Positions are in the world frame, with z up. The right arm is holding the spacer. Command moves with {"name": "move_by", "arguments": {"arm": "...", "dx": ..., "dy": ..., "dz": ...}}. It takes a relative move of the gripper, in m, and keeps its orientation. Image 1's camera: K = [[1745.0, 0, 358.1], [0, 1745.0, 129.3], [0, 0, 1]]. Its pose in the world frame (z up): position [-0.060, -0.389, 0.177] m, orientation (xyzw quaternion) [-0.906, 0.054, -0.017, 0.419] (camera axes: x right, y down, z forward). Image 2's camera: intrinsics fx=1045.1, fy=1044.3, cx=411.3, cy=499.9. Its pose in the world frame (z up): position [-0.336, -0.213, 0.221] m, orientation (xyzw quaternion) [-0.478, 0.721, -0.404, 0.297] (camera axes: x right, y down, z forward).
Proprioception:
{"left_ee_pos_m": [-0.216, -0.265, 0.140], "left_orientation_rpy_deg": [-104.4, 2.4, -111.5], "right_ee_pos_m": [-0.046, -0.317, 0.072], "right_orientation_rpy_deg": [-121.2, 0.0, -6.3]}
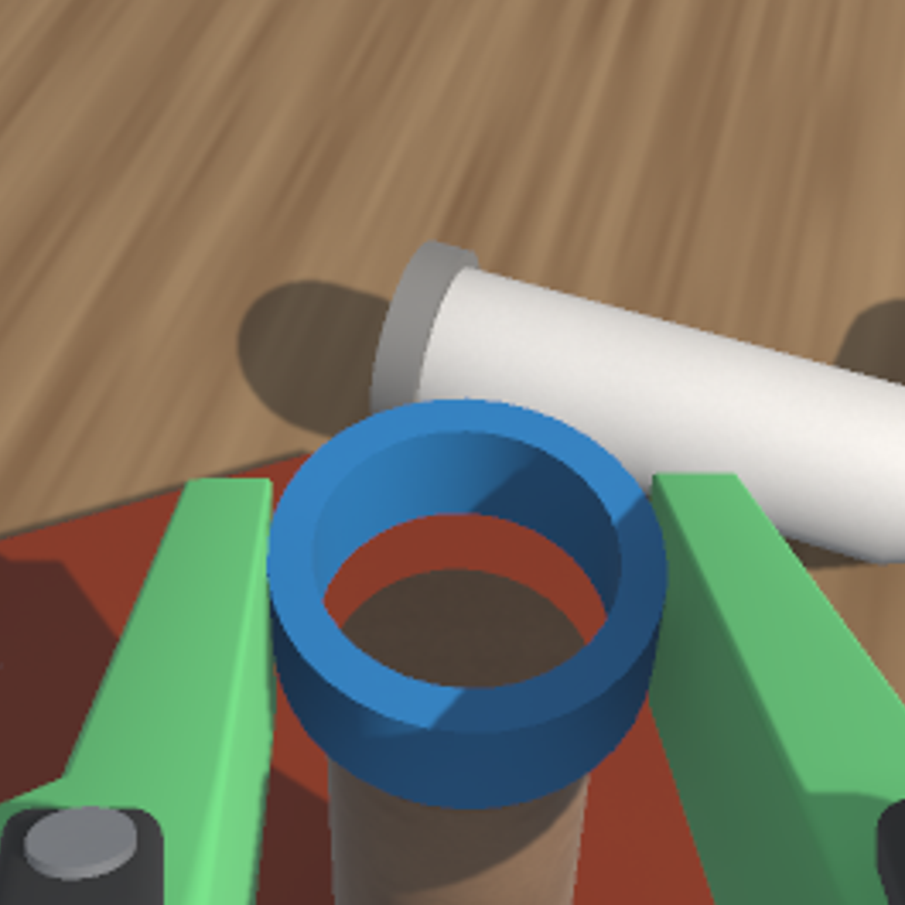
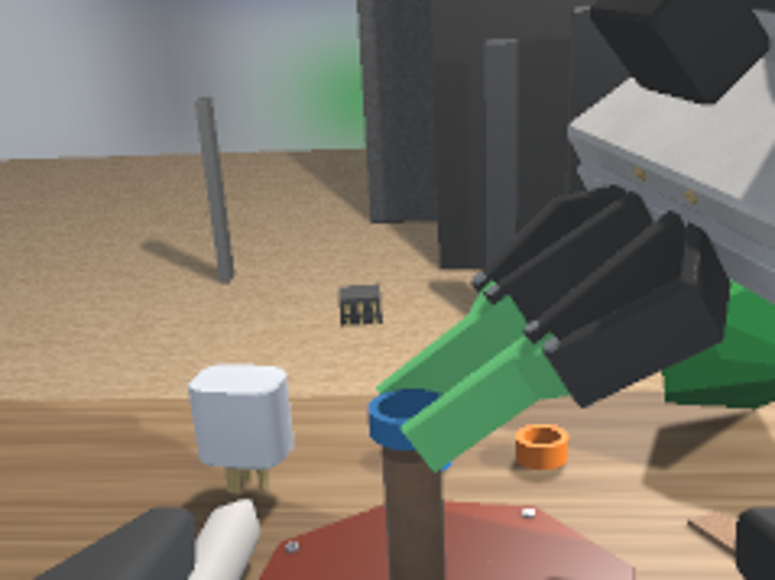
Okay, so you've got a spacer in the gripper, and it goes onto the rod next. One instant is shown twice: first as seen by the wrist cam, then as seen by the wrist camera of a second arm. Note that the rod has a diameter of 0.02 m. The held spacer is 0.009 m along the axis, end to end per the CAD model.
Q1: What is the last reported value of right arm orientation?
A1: [-121.2, 0.0, -6.3]

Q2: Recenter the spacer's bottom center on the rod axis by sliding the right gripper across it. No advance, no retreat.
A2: {"name": "move_by", "arguments": {"arm": "right", "dx": 0.000, "dy": 0.000, "dz": 0.000}}
